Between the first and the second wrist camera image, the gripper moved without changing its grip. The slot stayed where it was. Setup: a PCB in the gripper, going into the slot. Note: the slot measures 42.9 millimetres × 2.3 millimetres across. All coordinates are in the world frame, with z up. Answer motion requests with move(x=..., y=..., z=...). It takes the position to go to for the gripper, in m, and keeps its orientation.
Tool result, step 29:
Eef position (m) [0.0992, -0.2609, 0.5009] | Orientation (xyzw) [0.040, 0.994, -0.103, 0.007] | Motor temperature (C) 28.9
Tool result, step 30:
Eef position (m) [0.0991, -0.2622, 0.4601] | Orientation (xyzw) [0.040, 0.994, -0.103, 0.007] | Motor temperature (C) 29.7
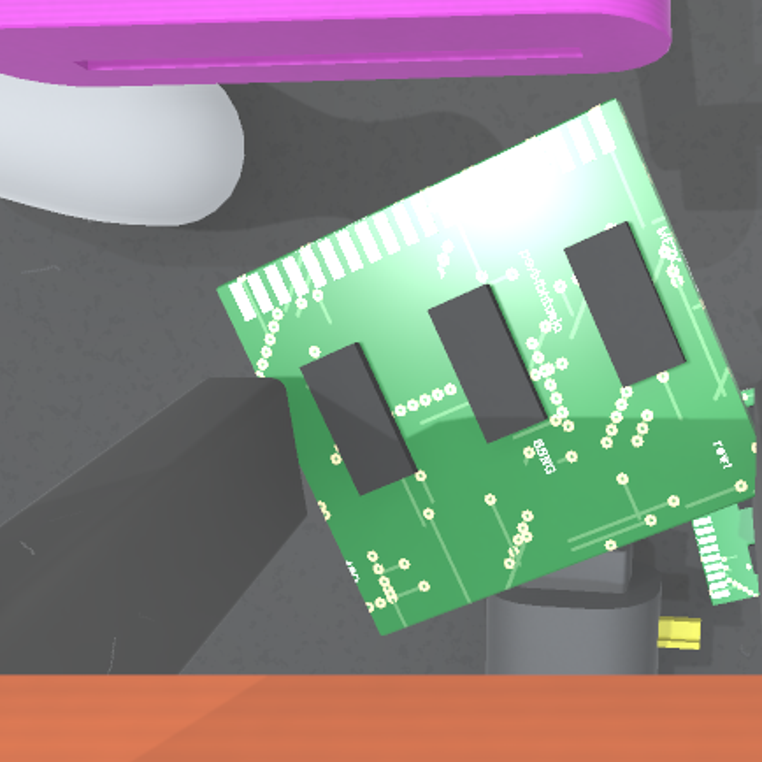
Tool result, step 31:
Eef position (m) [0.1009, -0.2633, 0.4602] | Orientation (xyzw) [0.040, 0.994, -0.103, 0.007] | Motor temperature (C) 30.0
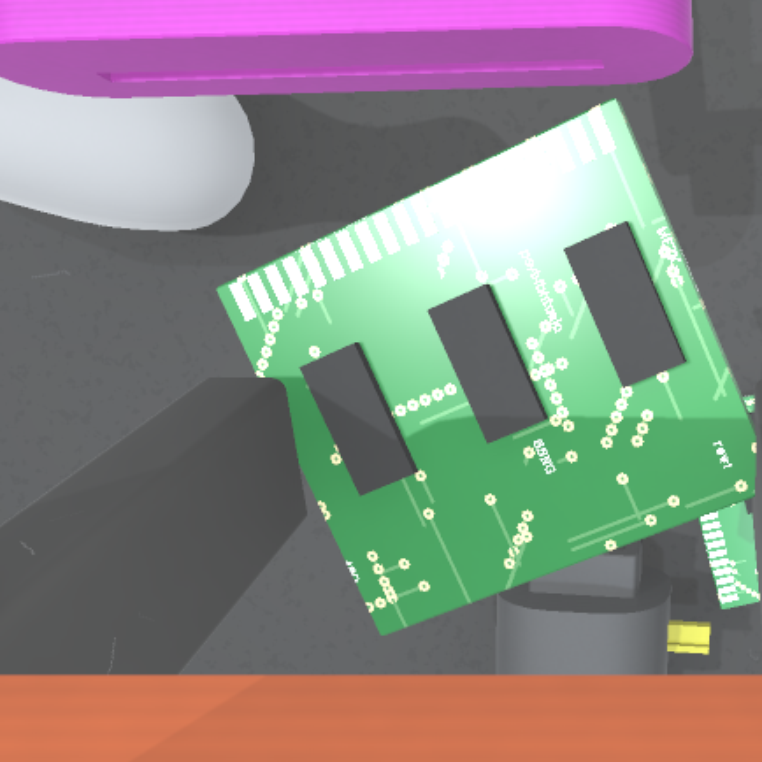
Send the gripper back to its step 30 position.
move(x=0.0991, y=-0.2622, z=0.4601)

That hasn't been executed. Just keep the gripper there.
move(x=0.1009, y=-0.2633, z=0.4602)
